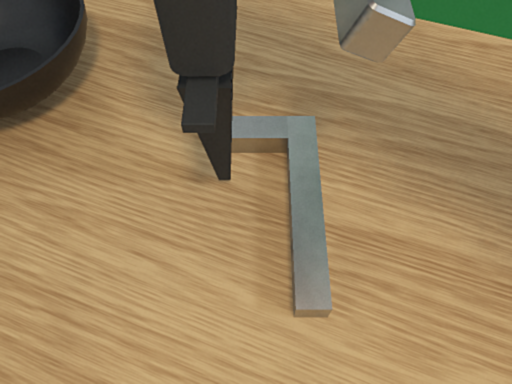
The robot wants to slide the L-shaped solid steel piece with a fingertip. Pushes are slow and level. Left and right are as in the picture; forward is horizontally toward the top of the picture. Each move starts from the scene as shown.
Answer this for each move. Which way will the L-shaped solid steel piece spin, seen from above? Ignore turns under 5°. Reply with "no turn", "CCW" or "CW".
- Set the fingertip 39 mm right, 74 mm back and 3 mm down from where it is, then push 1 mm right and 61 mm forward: no turn
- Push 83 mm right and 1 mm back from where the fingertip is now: CW
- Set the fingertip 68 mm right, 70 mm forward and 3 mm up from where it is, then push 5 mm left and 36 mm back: no turn
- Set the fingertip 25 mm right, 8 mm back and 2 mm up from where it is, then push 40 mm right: no turn
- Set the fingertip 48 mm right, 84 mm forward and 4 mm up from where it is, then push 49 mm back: no turn
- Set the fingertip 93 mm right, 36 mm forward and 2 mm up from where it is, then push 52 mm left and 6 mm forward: CCW
